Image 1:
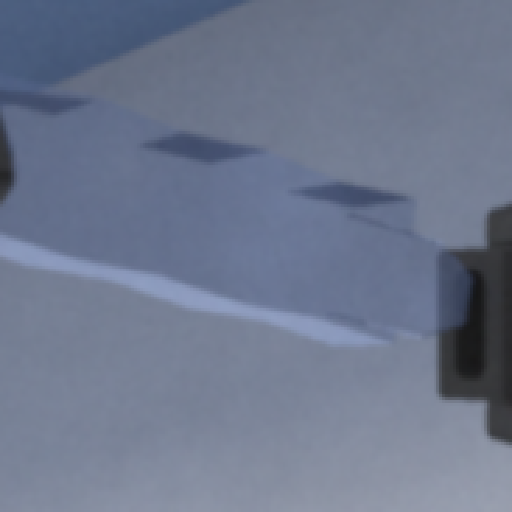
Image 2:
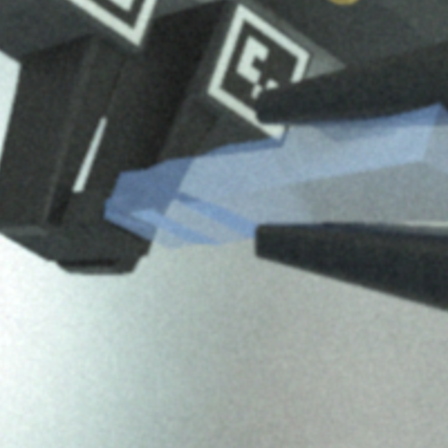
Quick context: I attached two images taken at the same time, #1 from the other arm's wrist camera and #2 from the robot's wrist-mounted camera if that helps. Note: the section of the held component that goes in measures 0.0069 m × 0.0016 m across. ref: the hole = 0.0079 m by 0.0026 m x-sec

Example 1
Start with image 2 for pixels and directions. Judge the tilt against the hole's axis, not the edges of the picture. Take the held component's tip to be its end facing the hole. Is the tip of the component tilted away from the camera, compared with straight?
Yes
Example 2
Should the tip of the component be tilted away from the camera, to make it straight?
No
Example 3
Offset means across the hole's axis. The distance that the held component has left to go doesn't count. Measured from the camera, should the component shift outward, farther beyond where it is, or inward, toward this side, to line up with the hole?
Outward
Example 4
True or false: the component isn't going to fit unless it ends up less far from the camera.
False
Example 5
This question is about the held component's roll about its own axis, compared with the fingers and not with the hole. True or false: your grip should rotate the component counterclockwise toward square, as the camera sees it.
True
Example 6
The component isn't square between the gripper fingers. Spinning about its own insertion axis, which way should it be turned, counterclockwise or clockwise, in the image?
counterclockwise
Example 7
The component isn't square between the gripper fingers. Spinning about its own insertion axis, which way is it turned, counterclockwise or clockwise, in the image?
clockwise
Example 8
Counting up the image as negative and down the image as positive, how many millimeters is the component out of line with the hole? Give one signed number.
-0.8 mm
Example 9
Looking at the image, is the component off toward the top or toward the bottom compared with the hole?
It's off toward the top of the image.
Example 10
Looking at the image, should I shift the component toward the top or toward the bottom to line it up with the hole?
Shift it toward the bottom of the image.
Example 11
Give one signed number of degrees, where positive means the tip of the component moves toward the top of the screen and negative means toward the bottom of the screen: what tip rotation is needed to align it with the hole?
2
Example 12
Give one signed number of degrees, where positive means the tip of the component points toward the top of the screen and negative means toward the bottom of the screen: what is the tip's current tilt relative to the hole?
-2
